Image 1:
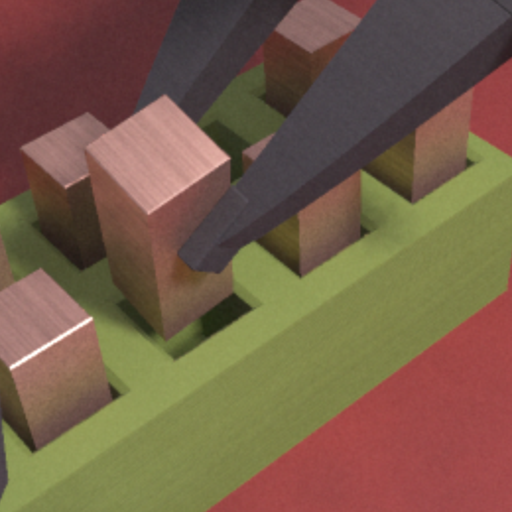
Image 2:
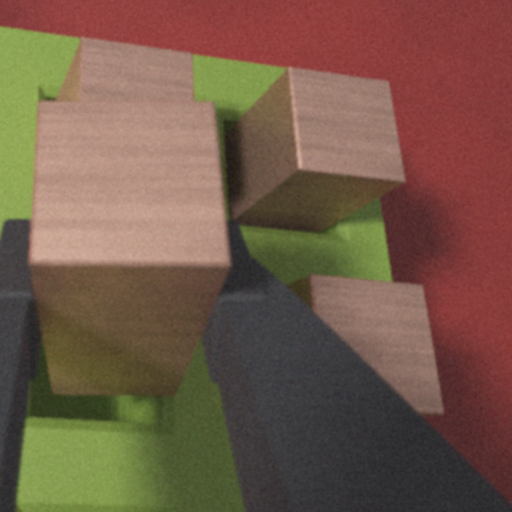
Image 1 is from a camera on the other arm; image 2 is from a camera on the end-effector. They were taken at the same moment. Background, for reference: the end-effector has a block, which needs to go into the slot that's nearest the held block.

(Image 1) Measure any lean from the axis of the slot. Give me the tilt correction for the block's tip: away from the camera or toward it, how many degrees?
Toward the camera, 15°
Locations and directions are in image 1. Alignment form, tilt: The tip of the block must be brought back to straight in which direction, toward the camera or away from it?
The tip must be brought back 15° toward the camera.
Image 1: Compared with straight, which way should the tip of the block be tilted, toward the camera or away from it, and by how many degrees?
Toward the camera, 15°
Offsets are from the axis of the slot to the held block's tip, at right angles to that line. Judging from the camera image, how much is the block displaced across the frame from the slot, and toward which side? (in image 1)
2 mm toward the left
